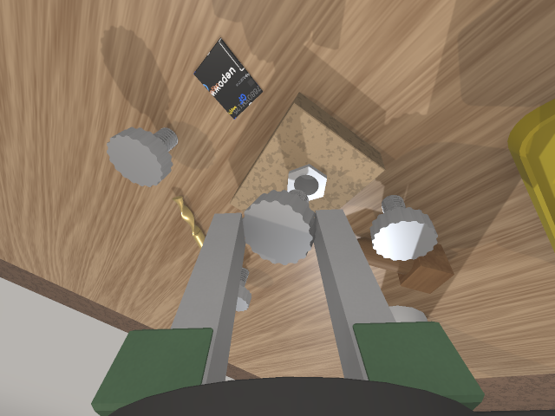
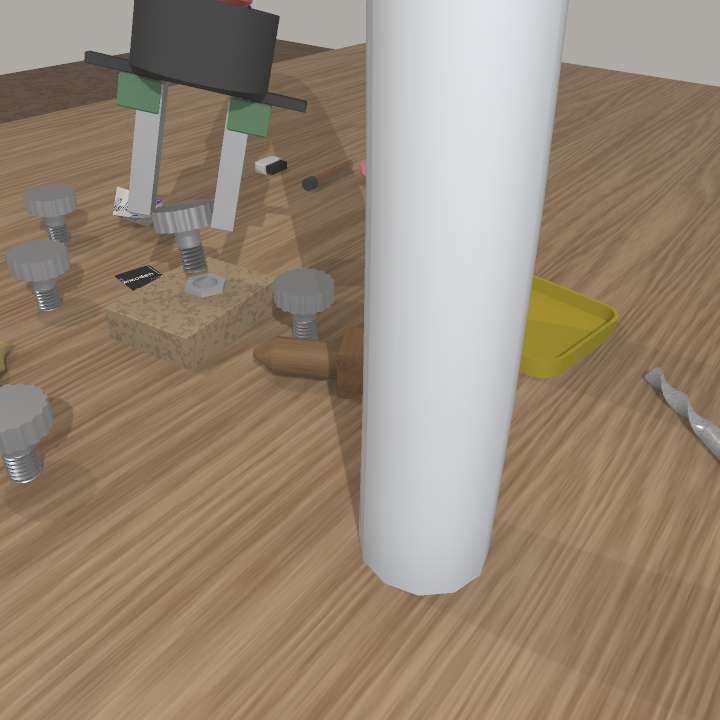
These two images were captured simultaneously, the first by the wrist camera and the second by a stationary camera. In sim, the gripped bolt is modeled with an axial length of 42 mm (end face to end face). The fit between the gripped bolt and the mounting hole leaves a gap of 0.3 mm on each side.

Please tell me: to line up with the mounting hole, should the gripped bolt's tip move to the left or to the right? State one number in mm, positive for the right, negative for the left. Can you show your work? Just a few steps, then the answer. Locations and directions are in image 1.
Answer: Tip at (297, 199), mounting hole at (306, 185)
Gap along the axis ≈ 11.3 mm
Pushed straight in, it lands at (299, 189)
Its miss has a component of 5.9 px to the left
Scale that way ≈ 1.47 px/mm
Offset = 5.9 / 1.47 = 4.0 mm
Final answer: +4.0

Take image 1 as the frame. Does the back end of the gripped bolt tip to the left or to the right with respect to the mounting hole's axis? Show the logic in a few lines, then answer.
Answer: Tip at (297, 199)
30 mm back along its center line: (282, 222)
If it were straight, that would be at (290, 232)
The difference has a component of 9.4 px to the left
At about 1.81 px/mm, that's 9.4 / 1.81 = 5.2 mm
Its back end leans asin(5.2 / 30) = 10° that way, so its tip points to the right
Final answer: Left

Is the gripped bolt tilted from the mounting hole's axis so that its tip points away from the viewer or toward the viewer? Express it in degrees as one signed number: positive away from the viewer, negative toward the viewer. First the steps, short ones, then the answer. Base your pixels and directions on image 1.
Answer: Tip at (297, 199)
30 mm back along its center line: (282, 222)
If it were straight, that would be at (290, 232)
The difference has a component of 7.0 px toward the viewer
At about 1.27 px/mm, that's 7.0 / 1.27 = 5.5 mm
Its back end leans asin(5.5 / 30) = 11° that way, so its tip points away from the viewer
Final answer: +11

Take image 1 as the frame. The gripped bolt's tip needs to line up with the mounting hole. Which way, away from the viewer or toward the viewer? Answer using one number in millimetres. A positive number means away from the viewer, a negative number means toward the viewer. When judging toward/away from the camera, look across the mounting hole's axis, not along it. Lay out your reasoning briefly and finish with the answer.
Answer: Image 1: tip at (297, 199), mounting hole at (306, 185)
Image 2: tip at (195, 270), mounting hole at (205, 282)
Let g be the gap along the axis, d the offset away from image 1's camera, and s the offset to the right in image 1
s ≈ -4.0 mm
In image 1 it looks 10.2 mm out along the axis: 0.56 g + 0.83 d + 0.02 s = 10.2
In image 2 it looks 8.5 mm out along the axis: 0.89 g - 0.44 d - 0.13 s = 8.5
Solving: g = 11.3 mm, d = 4.8 mm
Final answer: -4.8
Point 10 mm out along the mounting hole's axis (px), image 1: (304, 194)
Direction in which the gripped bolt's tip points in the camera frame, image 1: [0.35, -0.45, 0.82]
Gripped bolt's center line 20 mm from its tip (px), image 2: (188, 240)
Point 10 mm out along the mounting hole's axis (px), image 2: (203, 269)
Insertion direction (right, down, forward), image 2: [-0.02, 0.83, 0.56]
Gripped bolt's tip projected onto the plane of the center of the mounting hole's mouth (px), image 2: (197, 285)

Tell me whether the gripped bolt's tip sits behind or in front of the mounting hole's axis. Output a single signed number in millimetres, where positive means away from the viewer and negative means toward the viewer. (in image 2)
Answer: -3.3

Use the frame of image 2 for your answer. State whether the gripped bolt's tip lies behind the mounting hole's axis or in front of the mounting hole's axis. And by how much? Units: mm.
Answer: In front, 3.3 mm

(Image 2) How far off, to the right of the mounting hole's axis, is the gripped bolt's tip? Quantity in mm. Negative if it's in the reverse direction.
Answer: -5.2

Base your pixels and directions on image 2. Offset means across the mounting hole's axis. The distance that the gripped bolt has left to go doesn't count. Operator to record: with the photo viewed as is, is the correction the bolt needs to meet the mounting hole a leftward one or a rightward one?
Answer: Rightward

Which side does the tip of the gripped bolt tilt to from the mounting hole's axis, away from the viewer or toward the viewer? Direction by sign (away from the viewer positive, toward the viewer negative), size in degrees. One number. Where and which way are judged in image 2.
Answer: -13

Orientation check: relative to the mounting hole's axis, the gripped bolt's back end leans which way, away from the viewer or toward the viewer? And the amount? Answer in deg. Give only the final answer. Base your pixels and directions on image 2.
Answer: Away, 13°
